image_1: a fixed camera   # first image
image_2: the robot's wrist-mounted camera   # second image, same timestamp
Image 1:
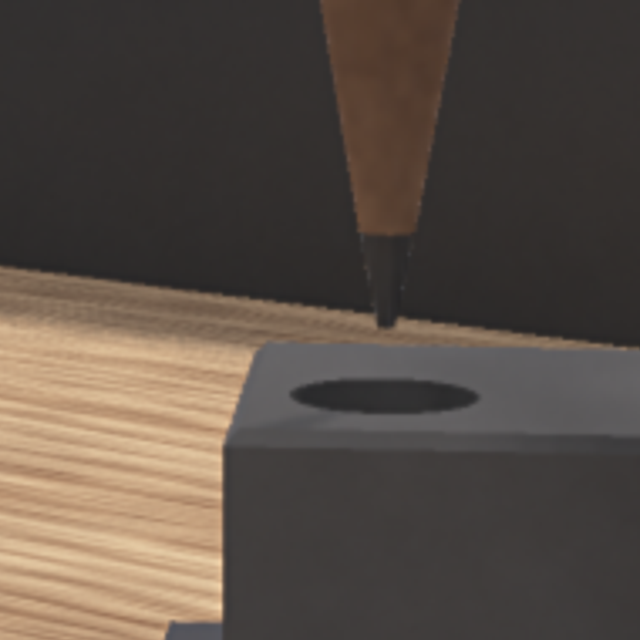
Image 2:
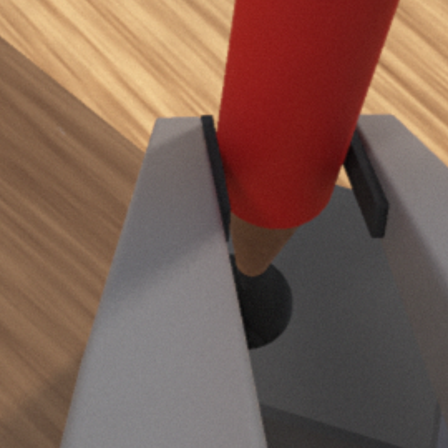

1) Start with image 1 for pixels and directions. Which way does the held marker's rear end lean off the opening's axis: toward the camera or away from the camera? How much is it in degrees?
0°
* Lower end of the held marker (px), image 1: [386, 327]
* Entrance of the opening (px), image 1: [384, 395]
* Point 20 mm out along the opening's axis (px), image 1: [387, 187]
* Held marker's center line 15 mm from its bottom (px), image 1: [387, 169]
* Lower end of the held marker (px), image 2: [246, 285]
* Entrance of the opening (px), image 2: [242, 300]
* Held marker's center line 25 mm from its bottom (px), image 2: [263, 215]
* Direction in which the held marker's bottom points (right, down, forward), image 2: [-0.08, 0.58, 0.81]
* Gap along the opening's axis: 6.7 mm
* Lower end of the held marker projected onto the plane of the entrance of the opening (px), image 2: [242, 301]
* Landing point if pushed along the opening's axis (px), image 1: [385, 396]
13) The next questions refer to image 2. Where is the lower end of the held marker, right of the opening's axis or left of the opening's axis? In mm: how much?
Right, 0.1 mm
